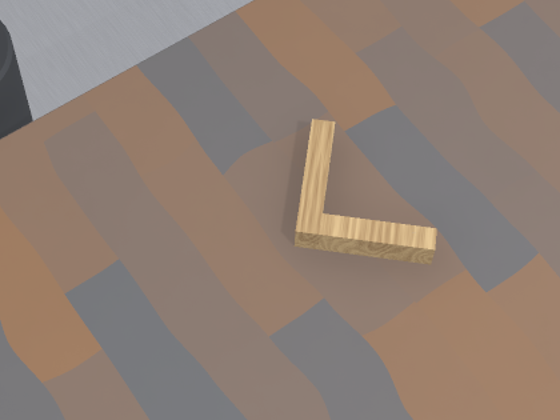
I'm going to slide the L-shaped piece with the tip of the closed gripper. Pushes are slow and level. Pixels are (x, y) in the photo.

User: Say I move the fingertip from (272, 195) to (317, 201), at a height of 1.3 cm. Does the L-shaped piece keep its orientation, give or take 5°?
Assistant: Yes
